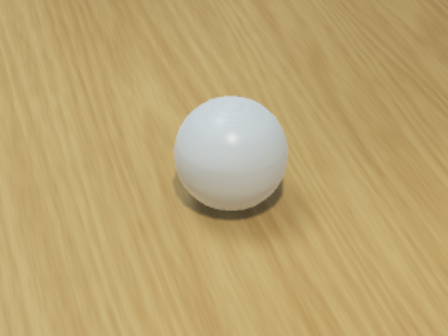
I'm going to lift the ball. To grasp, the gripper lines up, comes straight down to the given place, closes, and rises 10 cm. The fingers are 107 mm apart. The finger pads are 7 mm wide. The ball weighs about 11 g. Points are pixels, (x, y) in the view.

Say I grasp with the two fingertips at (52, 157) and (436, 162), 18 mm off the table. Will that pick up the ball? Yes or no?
Yes
